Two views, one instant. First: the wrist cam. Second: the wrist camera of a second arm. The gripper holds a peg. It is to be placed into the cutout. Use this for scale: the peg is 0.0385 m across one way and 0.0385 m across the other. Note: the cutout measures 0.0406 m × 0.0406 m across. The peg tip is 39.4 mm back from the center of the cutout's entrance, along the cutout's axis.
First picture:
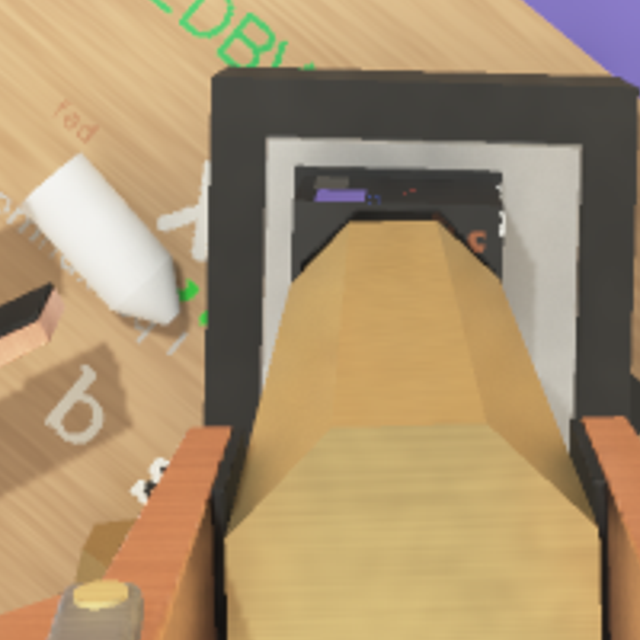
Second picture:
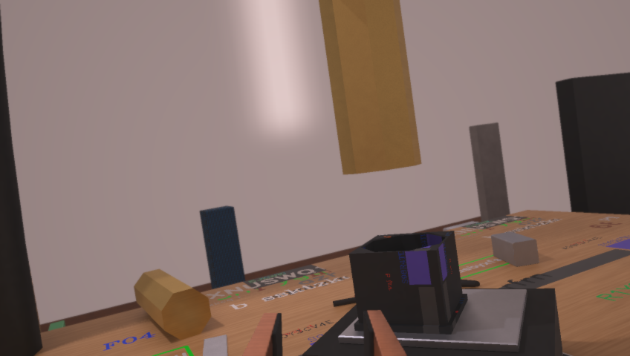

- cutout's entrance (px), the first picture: [395, 308]
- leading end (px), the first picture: [395, 325]
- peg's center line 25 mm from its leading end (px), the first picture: [398, 361]
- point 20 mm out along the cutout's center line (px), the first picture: [395, 331]
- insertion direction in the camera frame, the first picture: [0.01, -0.03, 1.00]
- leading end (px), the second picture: [382, 169]
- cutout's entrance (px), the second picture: [403, 241]
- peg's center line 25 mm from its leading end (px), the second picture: [375, 122]
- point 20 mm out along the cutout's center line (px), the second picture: [398, 204]
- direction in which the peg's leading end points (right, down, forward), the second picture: [0.14, 0.99, 0.03]
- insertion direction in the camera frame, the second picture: [0.15, 0.99, 0.05]
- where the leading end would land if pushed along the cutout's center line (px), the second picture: [392, 242]
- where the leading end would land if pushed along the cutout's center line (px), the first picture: [395, 280]
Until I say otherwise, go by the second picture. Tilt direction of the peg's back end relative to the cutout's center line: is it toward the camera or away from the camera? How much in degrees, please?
away, 1°
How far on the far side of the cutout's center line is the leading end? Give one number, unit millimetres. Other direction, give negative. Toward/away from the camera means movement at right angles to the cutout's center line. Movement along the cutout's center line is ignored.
2
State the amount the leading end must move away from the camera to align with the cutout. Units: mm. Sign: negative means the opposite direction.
-2
